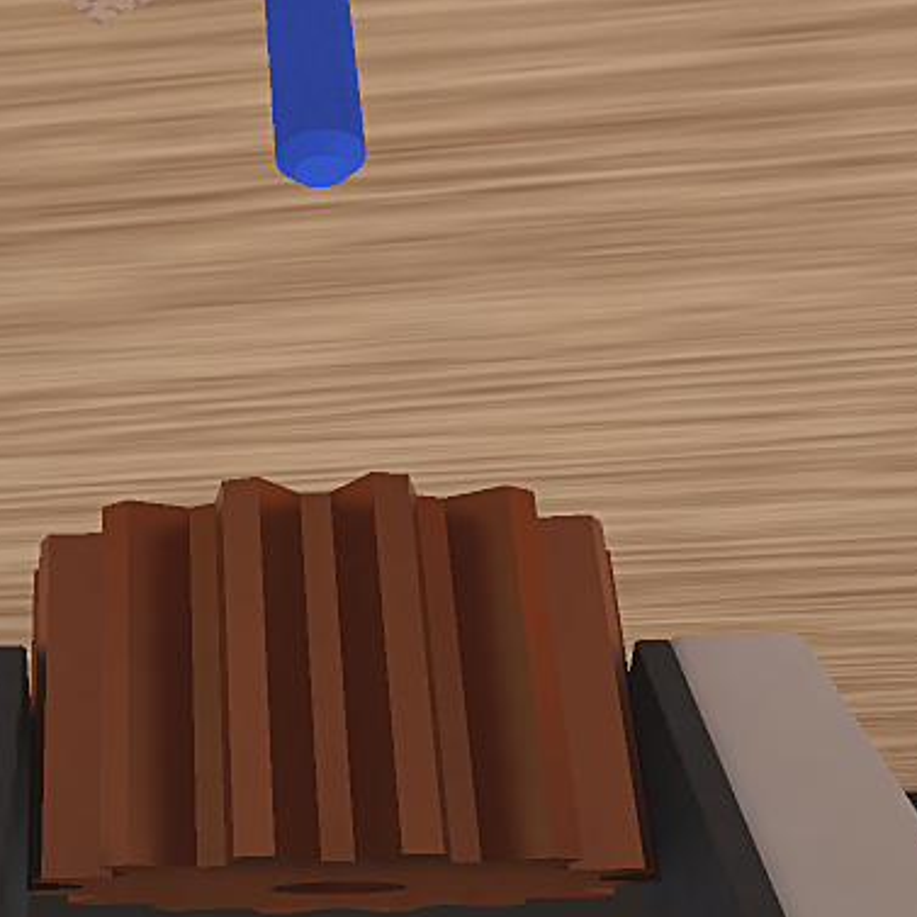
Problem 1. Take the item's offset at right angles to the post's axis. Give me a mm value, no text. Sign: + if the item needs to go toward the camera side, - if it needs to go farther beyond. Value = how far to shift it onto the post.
-8.3

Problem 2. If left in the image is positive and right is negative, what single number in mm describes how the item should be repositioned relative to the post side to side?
-2.9 mm

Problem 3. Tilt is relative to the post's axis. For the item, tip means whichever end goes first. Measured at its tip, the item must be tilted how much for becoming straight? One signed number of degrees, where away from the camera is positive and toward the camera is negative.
+7°
